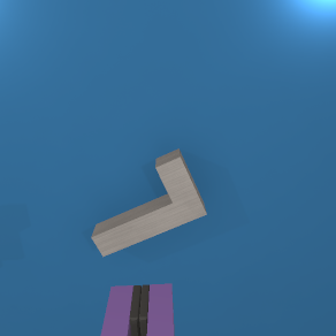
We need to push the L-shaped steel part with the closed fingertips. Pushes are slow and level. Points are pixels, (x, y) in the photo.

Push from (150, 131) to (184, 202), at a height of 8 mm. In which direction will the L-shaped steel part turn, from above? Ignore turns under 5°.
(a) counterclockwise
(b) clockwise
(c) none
b
